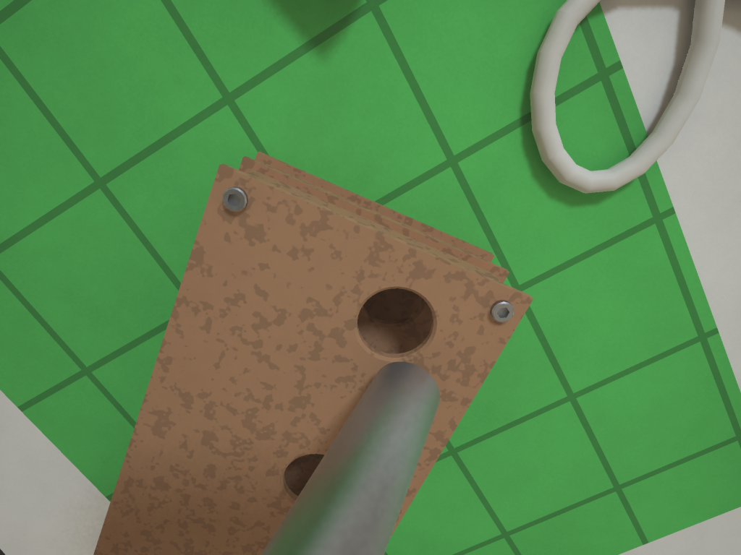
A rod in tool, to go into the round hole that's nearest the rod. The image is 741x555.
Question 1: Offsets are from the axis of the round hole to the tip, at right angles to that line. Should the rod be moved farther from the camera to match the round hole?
No
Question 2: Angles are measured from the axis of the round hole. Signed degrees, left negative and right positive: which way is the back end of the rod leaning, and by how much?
-20°
